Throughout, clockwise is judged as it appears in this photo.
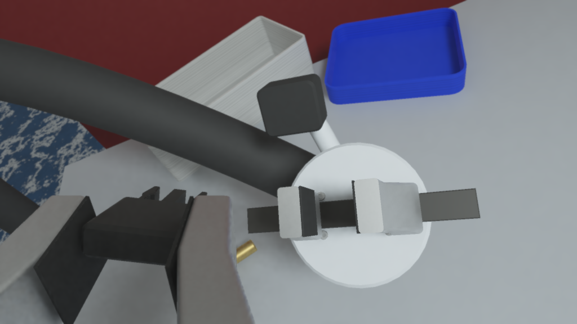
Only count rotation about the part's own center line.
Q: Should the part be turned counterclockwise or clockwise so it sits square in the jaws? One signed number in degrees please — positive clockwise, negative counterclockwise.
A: -7
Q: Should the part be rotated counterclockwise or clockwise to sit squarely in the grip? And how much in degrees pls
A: 7 degrees counterclockwise
